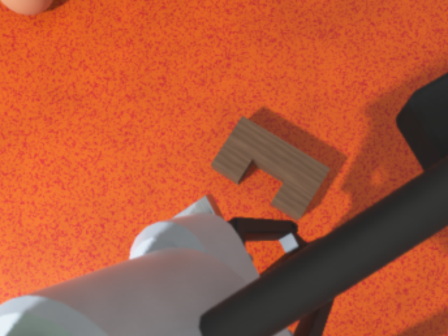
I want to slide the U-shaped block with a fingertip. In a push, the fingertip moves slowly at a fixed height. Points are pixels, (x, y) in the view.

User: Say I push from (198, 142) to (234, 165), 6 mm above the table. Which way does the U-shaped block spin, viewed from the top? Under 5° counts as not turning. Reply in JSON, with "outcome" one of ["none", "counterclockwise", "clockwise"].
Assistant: {"outcome": "counterclockwise"}
